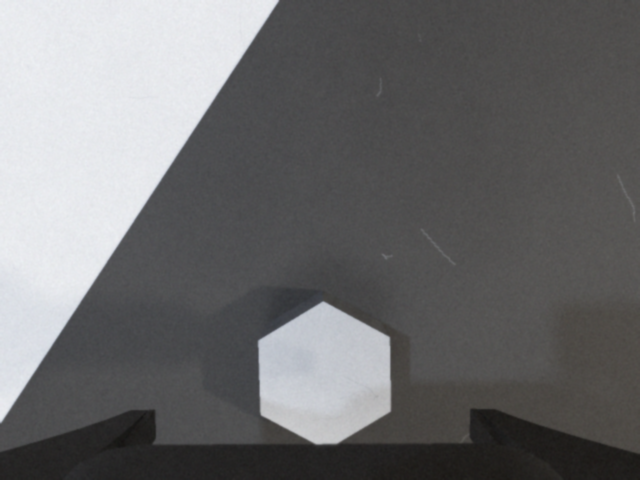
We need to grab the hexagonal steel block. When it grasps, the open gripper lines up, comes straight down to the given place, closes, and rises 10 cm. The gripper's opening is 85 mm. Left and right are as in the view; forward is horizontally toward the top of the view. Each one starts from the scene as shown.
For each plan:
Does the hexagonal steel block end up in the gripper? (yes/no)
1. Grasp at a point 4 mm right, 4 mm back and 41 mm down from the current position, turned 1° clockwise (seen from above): no
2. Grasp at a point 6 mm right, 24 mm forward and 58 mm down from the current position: no
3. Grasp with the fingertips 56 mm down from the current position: yes
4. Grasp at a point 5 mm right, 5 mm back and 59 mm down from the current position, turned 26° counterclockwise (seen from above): yes
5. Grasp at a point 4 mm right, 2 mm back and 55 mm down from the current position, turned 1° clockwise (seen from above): yes
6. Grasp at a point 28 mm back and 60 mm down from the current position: no
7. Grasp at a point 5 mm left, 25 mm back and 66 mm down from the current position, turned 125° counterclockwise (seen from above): no
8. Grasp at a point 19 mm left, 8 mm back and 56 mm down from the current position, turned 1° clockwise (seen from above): no
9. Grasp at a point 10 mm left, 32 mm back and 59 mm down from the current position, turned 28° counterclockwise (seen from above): no
